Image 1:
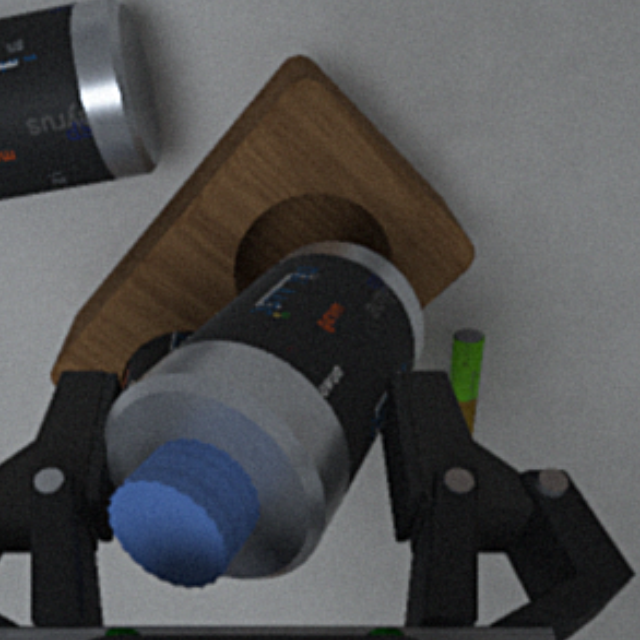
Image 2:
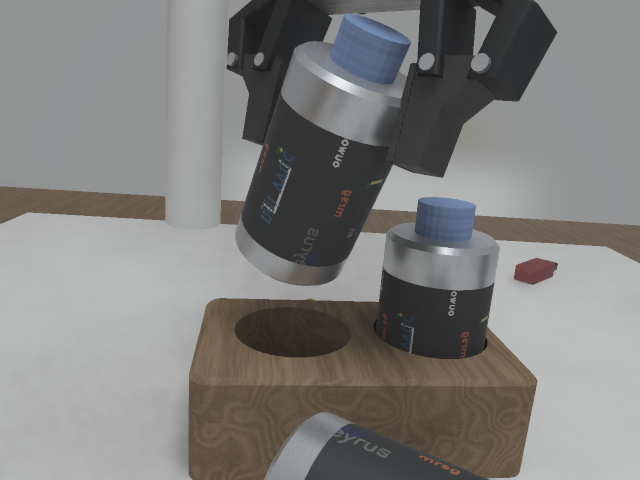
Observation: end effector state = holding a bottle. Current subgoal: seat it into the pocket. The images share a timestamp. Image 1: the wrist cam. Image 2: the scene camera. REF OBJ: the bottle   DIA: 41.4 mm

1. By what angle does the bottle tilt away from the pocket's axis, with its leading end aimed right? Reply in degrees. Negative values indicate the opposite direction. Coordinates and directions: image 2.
-15.5
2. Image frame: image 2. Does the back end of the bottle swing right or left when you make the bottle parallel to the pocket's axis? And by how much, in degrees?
left, 15.5°
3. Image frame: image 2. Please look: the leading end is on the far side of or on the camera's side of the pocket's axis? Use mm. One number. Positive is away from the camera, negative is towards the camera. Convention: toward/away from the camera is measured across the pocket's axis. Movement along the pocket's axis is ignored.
3
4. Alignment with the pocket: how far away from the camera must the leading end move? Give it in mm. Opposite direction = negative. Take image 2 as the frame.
-3
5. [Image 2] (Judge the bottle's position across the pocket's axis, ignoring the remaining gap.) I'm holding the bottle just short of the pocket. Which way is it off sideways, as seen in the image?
Left.
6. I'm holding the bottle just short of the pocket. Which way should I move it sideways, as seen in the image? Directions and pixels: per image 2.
Right.
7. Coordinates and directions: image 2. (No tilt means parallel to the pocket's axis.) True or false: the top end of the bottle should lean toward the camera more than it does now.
False
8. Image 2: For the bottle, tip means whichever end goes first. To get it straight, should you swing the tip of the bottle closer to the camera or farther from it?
closer
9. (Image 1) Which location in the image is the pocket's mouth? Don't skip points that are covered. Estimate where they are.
(312, 273)
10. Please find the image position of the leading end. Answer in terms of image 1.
(340, 324)
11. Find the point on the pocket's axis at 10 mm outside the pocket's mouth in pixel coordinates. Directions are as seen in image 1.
(315, 288)
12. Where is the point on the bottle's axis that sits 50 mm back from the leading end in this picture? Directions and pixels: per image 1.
(255, 428)
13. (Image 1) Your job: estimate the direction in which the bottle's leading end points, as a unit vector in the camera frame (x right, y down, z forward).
[0.41, -0.51, 0.75]
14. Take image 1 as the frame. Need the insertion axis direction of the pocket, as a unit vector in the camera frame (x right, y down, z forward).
[0.00, -0.60, 0.80]
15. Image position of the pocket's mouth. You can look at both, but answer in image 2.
(293, 329)
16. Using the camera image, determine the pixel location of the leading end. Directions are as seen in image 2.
(288, 251)
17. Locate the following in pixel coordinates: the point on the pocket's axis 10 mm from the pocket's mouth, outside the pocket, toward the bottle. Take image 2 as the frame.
(294, 305)
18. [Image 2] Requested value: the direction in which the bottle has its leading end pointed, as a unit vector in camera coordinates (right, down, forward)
[-0.34, 0.78, 0.53]
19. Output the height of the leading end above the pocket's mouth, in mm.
30 mm
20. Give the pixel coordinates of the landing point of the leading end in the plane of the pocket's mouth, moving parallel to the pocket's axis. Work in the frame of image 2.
(284, 325)
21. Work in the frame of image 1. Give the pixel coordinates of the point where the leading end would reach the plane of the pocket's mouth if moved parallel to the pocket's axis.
(329, 272)
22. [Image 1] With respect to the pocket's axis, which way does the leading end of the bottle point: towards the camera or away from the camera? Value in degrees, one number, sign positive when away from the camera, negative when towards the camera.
8.6
